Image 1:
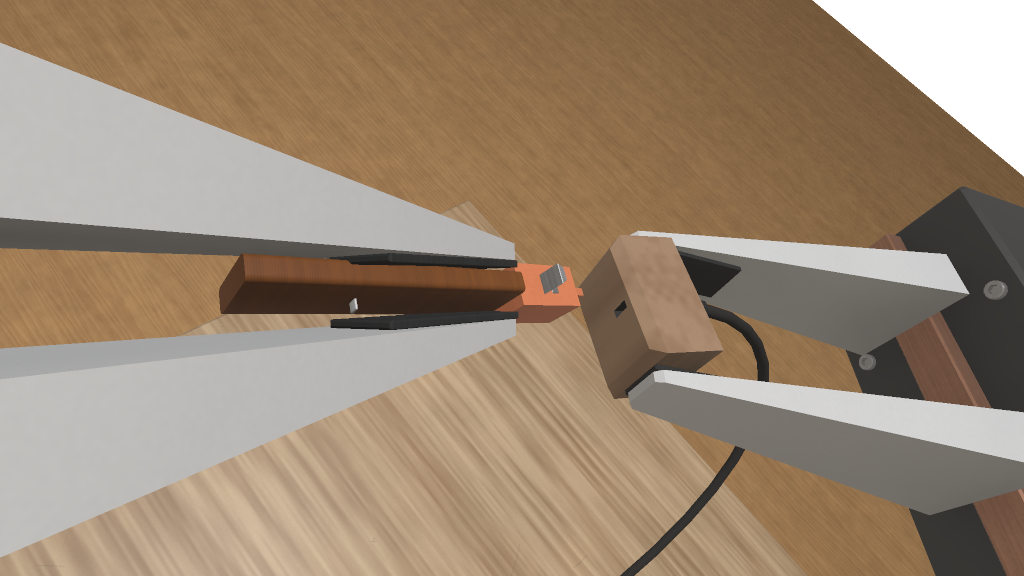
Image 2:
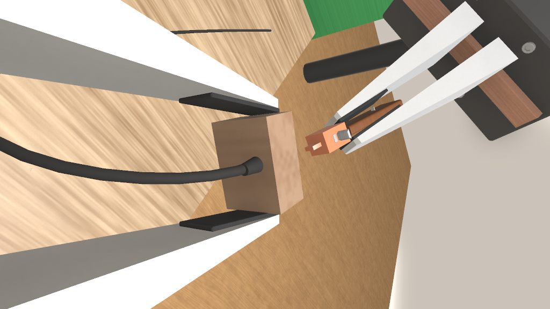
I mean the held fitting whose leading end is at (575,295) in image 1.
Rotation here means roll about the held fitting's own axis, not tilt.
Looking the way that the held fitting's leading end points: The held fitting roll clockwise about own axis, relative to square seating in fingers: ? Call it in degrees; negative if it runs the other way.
-22

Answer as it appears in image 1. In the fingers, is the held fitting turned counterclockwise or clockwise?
Counterclockwise

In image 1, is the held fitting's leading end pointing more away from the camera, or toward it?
Away
